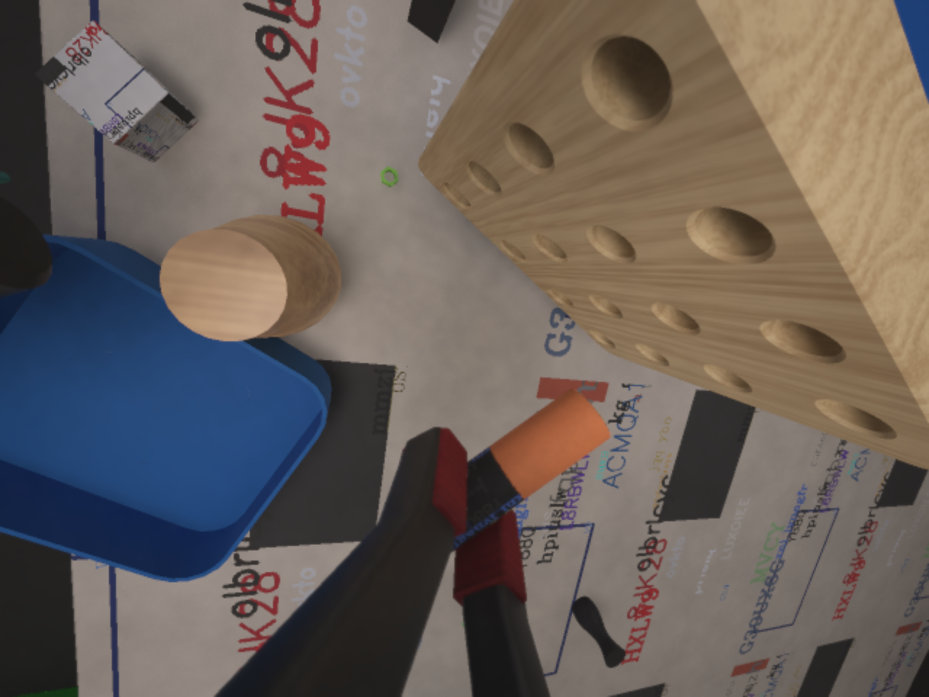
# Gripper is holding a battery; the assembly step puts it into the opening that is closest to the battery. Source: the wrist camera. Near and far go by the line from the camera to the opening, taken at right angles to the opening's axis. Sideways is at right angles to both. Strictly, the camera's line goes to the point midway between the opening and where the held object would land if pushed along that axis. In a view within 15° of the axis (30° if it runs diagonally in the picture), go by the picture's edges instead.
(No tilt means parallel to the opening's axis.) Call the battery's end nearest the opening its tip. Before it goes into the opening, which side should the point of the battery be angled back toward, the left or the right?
It should be angled back toward the left.

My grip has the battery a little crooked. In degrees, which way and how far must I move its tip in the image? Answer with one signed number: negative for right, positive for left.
15°

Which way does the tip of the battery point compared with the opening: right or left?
Right

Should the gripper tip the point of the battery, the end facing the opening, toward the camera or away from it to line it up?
Toward the camera
